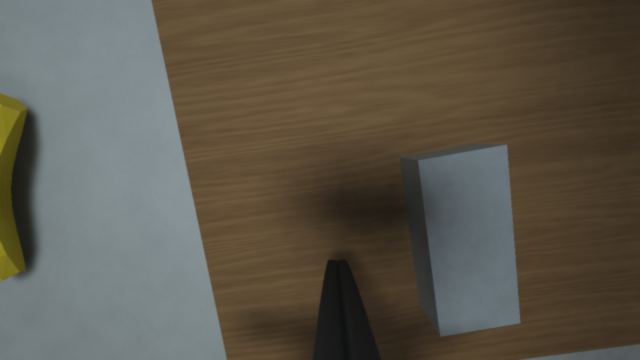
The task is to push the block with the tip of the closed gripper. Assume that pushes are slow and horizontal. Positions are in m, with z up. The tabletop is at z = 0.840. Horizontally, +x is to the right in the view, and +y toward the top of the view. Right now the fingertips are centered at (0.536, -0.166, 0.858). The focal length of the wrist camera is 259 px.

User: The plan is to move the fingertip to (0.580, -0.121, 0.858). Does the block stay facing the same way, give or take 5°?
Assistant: No

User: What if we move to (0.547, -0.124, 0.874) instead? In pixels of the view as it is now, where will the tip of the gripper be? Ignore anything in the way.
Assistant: (370, 178)

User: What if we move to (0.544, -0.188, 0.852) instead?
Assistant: (351, 302)

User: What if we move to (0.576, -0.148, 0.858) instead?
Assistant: (426, 227)

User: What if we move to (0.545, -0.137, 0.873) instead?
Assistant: (363, 210)
